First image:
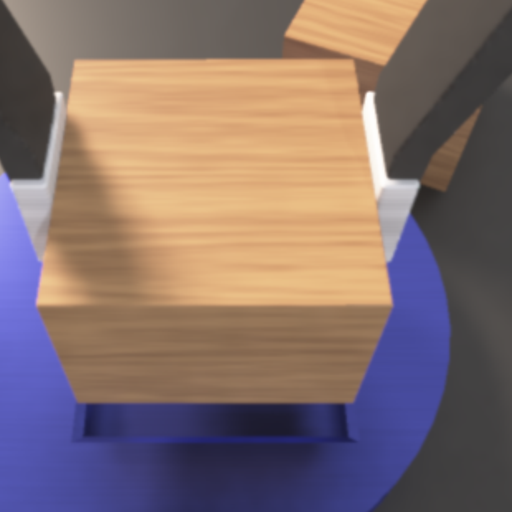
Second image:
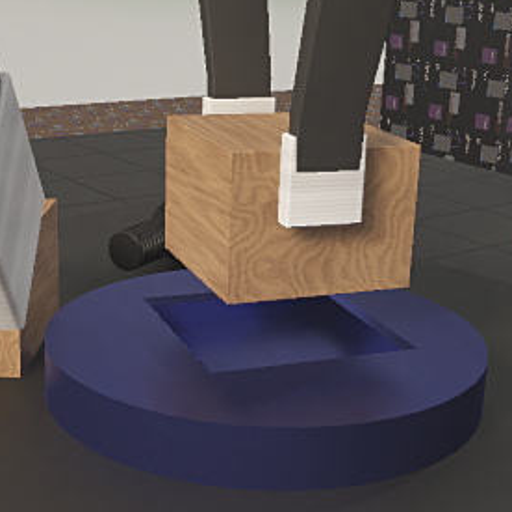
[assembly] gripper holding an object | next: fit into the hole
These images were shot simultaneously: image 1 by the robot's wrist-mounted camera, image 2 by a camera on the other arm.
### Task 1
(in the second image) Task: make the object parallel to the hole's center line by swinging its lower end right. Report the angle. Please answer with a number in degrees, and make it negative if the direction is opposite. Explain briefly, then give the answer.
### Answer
Lower end at (281, 266)
30 mm back along its center line: (286, 166)
If it were straight, that would be at (286, 166)
The difference has a component of 0.2 px left
At about 3.46 px/mm, that's 0.2 / 3.46 = 0.1 mm
Its upper end leans asin(0.1 / 30) = 0° that way
Final answer: 0
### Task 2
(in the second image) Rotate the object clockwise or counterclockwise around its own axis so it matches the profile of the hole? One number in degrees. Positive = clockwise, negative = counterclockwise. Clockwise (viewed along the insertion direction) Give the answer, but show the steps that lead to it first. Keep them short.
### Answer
Across its lower end, its midline runs from (193, 274) to (364, 259)
Matched to the hole, that would run from (193, 274) to (364, 259)
So it's rolled about 0°
Final answer: 0
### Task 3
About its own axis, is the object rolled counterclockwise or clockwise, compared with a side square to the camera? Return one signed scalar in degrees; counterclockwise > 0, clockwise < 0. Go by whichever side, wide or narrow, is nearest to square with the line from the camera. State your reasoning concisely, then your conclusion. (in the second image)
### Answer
Across its lower end, its midline runs from (193, 274) to (364, 259)
Square to the camera, that would run from (189, 262) to (374, 271)
So it's rolled about 24° counterclockwise
Final answer: 24
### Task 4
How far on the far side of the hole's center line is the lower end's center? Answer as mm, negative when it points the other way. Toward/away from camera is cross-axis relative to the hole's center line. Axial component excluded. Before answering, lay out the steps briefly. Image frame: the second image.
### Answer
The second image: lower end at (281, 266), hole at (273, 322)
The first image: lower end at (215, 284), hole at (215, 314)
Let g be the gap along the axis, d the offset away from the second image's camera, and s the offset to the right in the second image
s ≈ 1.6 mm
In the second image it looks 16.5 mm out along the axis: 0.94 g + 0.34 d = 16.5
In the first image it looks -0.1 mm across the axis (right is positive): 0.91 d - 0.4 s = -0.1
Solving: g = 17.3 mm, d = 0.6 mm
Final answer: 0.6
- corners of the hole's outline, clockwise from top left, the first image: (104, 215), (326, 215), (350, 433), (81, 433)
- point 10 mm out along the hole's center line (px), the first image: (215, 294)
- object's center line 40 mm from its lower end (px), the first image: (214, 170)
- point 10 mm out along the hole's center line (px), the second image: (275, 290)
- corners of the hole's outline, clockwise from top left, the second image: (150, 299), (320, 284), (407, 346), (214, 369)
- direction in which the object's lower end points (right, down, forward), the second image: [-0.05, 0.95, 0.31]
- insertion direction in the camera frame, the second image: [-0.05, 0.95, 0.31]
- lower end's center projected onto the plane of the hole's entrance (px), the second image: (279, 321)
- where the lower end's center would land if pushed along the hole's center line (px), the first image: (215, 320)
